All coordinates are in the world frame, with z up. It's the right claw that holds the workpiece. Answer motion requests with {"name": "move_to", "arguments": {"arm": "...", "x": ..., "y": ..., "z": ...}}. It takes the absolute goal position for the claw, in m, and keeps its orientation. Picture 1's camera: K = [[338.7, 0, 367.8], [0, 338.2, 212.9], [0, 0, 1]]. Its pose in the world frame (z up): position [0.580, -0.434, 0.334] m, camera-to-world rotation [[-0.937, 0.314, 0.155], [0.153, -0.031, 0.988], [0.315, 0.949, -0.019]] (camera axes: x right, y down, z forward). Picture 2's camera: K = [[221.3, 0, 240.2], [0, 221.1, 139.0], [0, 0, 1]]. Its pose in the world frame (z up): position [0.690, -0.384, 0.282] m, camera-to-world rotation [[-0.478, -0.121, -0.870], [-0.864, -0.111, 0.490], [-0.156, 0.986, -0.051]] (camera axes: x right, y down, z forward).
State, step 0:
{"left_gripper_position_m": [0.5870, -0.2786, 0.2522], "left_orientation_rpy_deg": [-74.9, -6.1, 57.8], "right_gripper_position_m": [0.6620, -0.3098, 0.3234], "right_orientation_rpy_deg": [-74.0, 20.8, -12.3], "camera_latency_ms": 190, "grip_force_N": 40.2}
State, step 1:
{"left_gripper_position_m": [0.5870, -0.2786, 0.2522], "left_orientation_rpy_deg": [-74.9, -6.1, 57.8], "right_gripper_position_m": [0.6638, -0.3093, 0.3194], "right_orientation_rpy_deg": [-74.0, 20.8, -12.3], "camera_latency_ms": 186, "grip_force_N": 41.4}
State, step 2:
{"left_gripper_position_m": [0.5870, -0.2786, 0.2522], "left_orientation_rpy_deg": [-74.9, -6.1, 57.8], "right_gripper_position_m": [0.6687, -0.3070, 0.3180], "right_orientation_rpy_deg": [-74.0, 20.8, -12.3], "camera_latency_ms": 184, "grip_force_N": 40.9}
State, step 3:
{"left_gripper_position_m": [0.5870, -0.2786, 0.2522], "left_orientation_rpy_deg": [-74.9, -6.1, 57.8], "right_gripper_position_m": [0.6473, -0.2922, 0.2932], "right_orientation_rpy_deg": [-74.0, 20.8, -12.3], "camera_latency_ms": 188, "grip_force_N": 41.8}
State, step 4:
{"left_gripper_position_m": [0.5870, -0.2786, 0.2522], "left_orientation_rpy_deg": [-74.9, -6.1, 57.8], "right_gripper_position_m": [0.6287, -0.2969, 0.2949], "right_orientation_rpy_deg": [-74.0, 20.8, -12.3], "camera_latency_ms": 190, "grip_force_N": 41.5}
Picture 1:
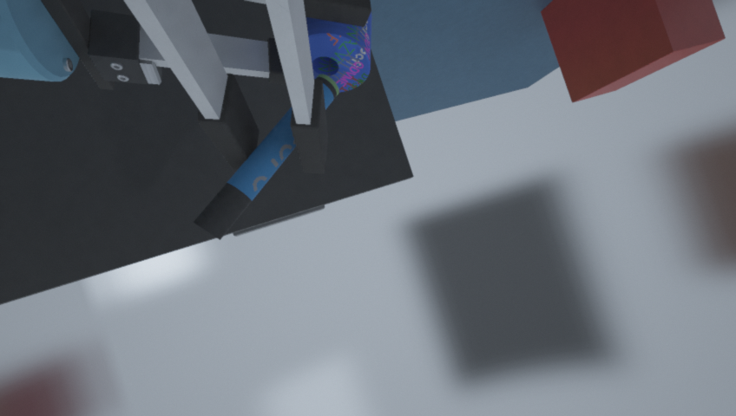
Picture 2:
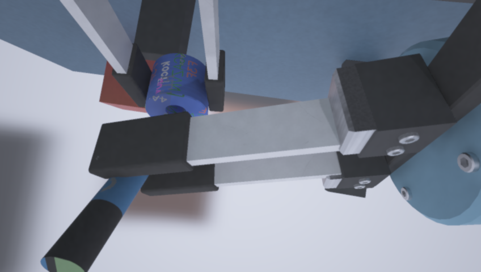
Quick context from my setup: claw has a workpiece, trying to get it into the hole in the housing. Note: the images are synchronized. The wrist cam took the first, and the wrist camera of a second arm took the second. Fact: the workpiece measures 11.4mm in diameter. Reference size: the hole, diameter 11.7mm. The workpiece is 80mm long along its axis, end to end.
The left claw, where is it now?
[0.5870, -0.2786, 0.2522]

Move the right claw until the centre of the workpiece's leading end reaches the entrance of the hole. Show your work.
Now at [0.6287, -0.2969, 0.2949]
Move by [-0.0016, -0.0016, -0.0073]
x: 0.6287 - 0.0016 = 0.6271
y: -0.2969 - 0.0016 = -0.2985
z: 0.2949 - 0.0073 = 0.2876
Answer: {"name": "move_to", "arguments": {"arm": "right", "x": 0.6271, "y": -0.2985, "z": 0.2876}}
